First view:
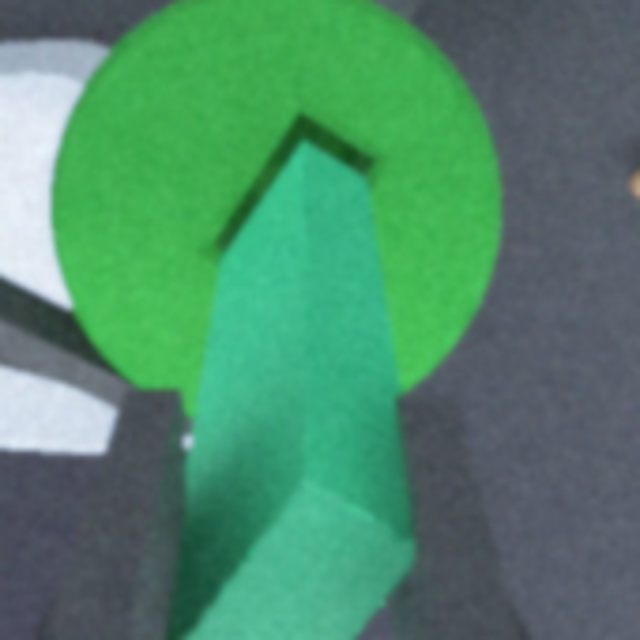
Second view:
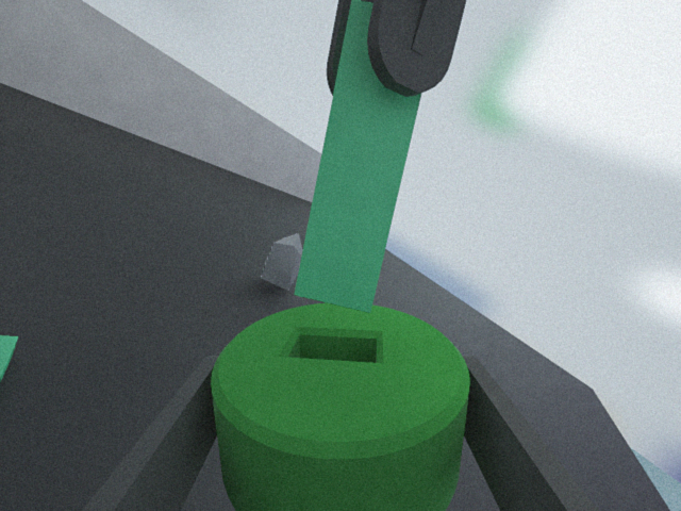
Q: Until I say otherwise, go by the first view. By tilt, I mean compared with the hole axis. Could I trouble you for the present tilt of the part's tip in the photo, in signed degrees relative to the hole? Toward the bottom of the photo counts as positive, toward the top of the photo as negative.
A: -13°

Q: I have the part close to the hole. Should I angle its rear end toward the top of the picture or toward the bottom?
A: Top

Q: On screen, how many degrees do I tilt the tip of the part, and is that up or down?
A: 13°, down

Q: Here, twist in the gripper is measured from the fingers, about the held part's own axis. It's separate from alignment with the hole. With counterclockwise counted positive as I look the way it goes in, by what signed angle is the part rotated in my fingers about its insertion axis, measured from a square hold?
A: -32°

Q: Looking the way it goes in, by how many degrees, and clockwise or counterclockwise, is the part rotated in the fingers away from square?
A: It's rotated 32° clockwise away from square.

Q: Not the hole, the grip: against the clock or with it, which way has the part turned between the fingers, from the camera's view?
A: with
